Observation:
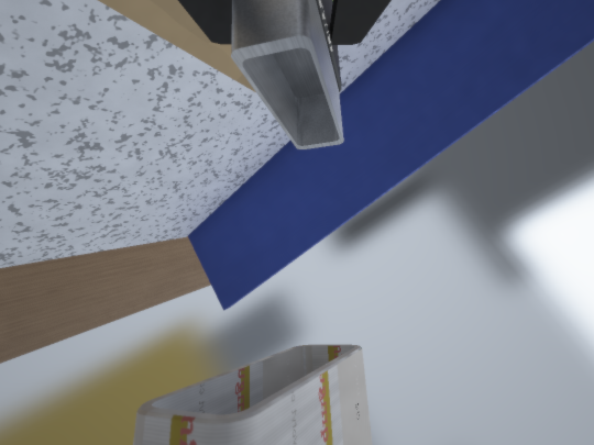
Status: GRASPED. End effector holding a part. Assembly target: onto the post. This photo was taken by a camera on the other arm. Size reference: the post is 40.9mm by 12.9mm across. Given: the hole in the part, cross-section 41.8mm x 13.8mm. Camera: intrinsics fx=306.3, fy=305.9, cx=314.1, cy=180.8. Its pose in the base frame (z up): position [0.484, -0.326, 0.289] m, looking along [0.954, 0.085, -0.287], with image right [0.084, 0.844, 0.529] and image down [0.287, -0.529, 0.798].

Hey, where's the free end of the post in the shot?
(302, 110)
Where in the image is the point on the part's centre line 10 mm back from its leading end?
(283, 438)
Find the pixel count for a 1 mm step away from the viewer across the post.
2.5
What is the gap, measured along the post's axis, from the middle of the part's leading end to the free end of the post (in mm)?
47.9
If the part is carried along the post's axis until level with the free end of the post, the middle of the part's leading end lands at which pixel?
(274, 117)
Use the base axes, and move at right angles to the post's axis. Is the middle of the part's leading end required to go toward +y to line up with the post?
yes
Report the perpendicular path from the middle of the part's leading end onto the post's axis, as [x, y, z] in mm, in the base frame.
[-1.8, 5.5, 3.0]
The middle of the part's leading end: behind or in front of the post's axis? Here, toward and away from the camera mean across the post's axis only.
behind
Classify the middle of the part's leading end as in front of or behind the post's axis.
behind
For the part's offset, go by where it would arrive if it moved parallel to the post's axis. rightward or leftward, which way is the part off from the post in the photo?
leftward
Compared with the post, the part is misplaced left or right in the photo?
Left
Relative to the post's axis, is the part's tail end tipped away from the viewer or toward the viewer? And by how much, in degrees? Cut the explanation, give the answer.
3.0° toward
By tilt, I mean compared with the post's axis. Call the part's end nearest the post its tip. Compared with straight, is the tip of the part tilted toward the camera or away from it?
The tip is tilted 3.0° away from the camera.
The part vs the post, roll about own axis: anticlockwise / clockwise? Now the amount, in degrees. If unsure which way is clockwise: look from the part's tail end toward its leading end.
12.8° anticlockwise
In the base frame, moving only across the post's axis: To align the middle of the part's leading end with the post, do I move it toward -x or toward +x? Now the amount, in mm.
1.8 mm -x
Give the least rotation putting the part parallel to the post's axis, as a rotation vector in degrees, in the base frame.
[0, 3, 1]
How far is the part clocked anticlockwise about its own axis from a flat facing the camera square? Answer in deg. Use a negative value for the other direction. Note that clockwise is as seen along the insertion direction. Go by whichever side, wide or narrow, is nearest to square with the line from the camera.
31.5
